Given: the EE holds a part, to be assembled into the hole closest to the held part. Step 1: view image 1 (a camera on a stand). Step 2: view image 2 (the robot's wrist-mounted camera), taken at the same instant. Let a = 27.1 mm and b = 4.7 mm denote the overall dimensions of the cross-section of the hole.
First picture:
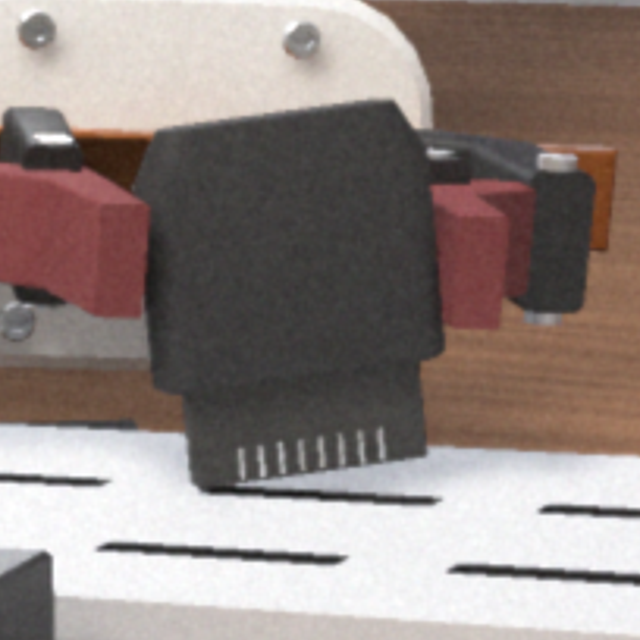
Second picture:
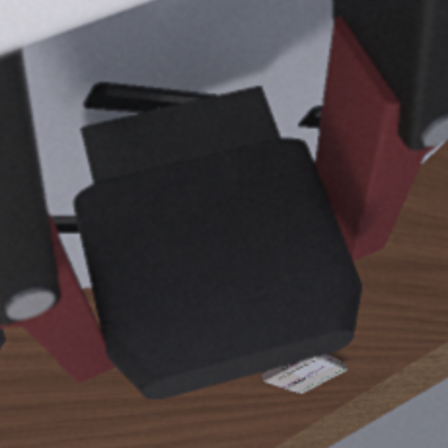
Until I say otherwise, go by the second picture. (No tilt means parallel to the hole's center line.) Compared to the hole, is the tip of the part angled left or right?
Right.
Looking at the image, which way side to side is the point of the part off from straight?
Right
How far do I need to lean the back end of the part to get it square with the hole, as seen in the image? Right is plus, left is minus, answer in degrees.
4°
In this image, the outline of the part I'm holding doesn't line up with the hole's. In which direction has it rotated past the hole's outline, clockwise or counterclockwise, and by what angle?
Counterclockwise, 33°.
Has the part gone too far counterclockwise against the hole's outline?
Yes
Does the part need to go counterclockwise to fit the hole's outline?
No
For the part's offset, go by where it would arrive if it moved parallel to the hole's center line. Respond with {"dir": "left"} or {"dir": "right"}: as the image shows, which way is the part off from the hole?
{"dir": "left"}
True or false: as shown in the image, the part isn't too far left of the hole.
False
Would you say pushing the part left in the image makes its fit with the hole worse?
Yes
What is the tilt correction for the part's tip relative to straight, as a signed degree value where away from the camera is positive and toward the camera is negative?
-4°
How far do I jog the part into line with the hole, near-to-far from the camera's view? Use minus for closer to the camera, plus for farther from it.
+1.4 mm
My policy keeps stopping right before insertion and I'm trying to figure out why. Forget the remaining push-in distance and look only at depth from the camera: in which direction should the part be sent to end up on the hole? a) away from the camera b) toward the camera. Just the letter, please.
a
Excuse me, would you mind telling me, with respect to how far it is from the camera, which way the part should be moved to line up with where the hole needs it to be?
Farther from the camera
